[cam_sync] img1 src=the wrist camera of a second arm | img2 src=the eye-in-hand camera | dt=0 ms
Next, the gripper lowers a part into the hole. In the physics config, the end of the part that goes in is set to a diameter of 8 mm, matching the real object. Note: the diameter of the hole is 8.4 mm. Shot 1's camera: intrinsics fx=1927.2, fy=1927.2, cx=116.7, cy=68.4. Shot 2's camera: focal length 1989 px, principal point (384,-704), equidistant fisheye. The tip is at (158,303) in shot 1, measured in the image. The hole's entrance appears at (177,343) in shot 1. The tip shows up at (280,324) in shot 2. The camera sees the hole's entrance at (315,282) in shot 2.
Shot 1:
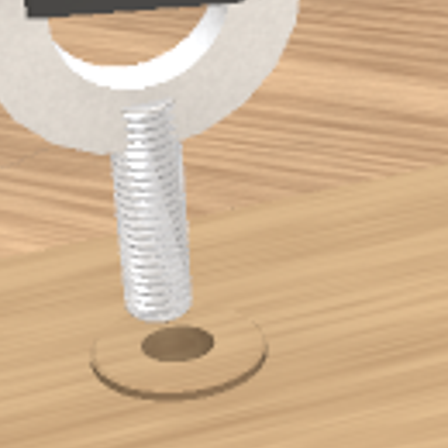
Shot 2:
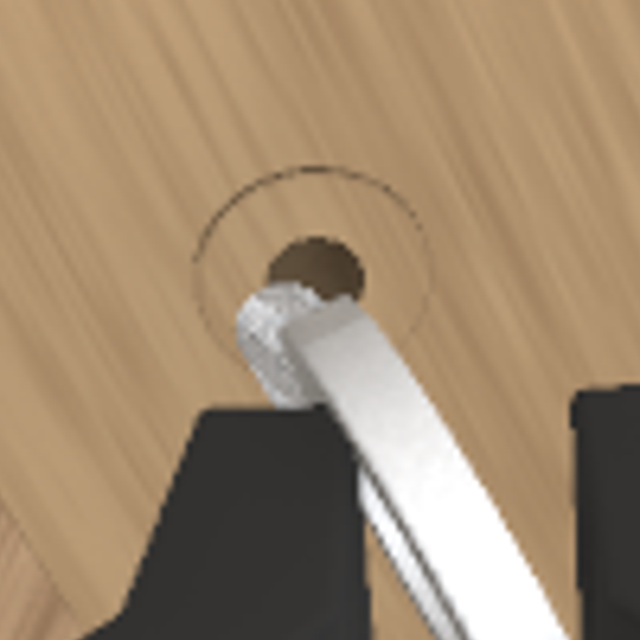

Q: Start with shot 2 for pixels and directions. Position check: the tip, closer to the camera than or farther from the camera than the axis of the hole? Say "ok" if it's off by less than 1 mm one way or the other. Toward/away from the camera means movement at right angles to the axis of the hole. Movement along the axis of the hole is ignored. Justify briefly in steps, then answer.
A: Shot 2: tip at (280,324), hole at (315,282)
Shot 1: tip at (158,303), hole at (177,343)
Let g be the gap along the axis, d the offset away from shot 2's camera, and s the offset to the right in shot 2
s ≈ -3.7 mm
In shot 2 it looks 2.7 mm out along the axis: 0.41 g + 0.91 d + 0.02 s = 2.7
In shot 1 it looks 4.8 mm out along the axis: 0.87 g - 0.04 d - 0.49 s = 4.8
Solving: g = 3.5 mm, d = 1.5 mm
=> farther

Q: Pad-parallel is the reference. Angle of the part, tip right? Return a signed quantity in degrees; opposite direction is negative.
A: -18

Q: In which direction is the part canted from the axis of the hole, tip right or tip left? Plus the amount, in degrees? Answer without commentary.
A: left, 9 degrees
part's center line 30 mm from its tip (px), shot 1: (140,79)
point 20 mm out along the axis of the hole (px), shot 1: (164,184)
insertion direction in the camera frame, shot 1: [0.09, 0.93, 0.36]
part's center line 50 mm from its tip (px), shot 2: (491,614)
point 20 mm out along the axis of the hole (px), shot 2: (345,383)
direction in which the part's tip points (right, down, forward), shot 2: [-0.30, 0.12, 0.95]
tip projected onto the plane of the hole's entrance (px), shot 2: (276,308)
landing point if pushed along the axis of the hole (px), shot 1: (161,330)

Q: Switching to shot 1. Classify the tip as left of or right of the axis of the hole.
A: left

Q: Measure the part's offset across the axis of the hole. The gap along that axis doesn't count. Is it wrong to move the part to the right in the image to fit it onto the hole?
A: No

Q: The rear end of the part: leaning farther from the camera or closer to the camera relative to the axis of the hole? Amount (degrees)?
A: closer, 9 degrees

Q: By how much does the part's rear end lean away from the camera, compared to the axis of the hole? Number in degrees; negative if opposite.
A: -9
